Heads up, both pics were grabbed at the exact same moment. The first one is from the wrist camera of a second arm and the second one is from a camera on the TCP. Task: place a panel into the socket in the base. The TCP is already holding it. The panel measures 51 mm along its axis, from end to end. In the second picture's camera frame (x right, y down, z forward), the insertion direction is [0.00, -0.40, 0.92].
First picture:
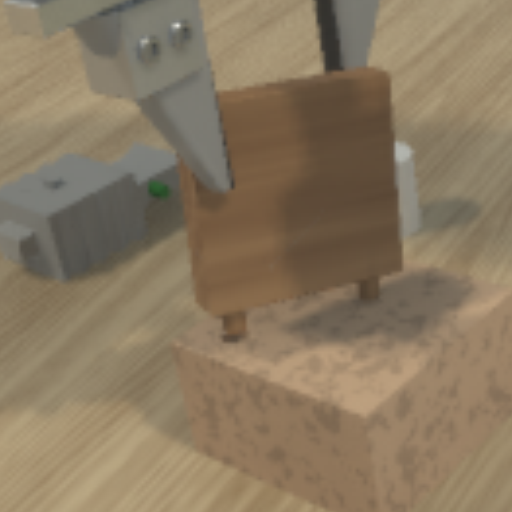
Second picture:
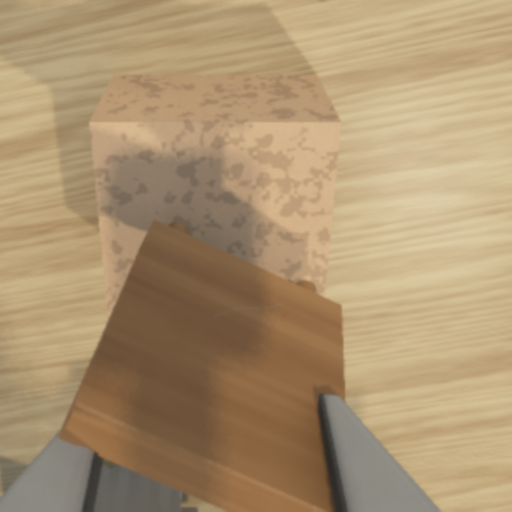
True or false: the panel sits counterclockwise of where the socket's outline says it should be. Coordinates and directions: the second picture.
False.

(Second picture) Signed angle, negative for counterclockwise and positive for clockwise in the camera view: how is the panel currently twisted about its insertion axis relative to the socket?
24°

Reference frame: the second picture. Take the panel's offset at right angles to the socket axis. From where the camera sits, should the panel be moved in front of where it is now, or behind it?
behind

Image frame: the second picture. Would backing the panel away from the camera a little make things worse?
No

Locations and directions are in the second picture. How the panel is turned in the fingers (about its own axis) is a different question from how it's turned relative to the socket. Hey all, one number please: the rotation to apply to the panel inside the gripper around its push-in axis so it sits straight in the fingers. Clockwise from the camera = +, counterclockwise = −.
-23°

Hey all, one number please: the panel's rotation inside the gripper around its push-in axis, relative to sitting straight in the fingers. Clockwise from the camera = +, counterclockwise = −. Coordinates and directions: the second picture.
23°

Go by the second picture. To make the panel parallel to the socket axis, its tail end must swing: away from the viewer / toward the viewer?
Toward

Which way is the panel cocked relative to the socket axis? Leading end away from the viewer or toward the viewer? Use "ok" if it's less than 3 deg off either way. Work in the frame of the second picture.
Toward

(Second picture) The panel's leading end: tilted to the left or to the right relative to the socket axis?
Right

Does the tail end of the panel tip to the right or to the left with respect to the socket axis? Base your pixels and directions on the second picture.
Left
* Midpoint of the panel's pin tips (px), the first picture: (303, 314)
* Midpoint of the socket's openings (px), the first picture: (282, 300)
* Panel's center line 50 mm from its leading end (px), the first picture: (281, 90)
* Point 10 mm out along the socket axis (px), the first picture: (275, 262)
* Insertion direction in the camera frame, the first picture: [0.16, 0.86, 0.49]
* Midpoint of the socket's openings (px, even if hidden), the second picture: (218, 290)
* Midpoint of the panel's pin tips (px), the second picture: (242, 258)
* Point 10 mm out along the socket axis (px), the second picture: (219, 320)
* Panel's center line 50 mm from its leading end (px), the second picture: (202, 473)
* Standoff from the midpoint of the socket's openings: 3 mm
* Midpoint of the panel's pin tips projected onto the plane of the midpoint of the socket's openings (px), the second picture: (241, 251)
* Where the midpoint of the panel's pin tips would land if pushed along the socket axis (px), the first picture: (305, 324)

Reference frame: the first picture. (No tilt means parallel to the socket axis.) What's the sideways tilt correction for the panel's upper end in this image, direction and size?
Left, 4°

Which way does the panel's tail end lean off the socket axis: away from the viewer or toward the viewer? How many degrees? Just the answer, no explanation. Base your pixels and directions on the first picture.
Away, 10 deg

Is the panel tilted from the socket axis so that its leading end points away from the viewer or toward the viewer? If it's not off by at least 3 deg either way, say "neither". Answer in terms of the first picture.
Toward

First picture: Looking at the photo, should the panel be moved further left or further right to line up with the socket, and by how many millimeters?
Further left, 4 mm

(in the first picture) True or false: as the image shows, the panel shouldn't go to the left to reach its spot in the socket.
False
